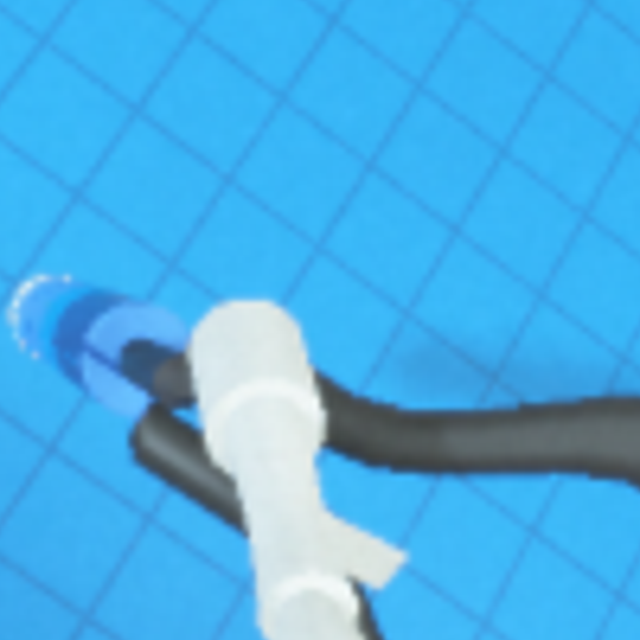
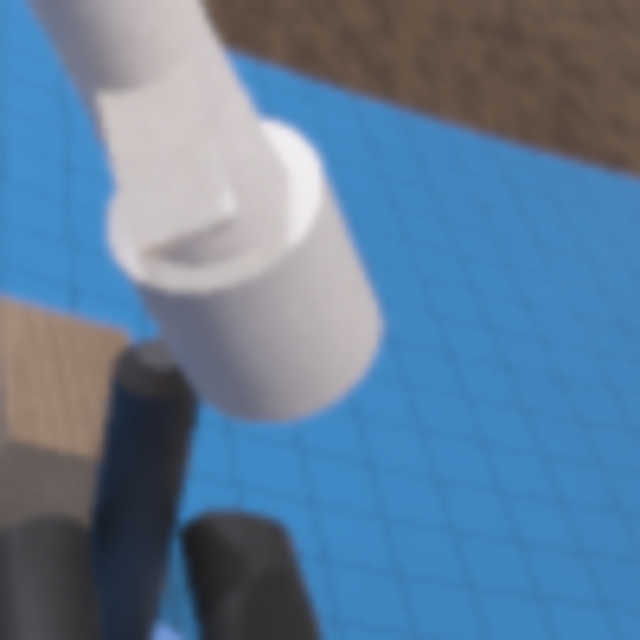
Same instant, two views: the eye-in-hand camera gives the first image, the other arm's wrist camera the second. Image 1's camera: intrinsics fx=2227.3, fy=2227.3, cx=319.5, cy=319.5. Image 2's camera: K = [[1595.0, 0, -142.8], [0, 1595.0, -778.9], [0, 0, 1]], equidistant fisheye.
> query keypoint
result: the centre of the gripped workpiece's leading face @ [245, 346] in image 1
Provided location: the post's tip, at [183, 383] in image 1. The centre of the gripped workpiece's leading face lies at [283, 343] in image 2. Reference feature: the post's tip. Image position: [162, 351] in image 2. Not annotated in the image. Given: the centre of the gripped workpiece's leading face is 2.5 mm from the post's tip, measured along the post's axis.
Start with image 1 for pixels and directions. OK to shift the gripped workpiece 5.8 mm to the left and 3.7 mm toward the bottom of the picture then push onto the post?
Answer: No. Swing the gripped workpiece's back end 2 degrees to the right and 27 degrees toward the top of the picture, pivoting on its leading end. Then make that move, and slide it straight on.
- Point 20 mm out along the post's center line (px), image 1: [216, 400]
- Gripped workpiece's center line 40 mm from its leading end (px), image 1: [303, 593]
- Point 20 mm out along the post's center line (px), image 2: [199, 78]
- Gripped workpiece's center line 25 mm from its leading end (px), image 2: [157, 88]
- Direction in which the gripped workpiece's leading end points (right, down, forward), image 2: [0.39, 0.89, 0.23]
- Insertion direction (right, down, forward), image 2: [-0.02, 1.00, 0.02]
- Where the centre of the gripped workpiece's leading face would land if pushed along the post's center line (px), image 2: [277, 374]
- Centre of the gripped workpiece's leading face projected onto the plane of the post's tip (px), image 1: [240, 345]
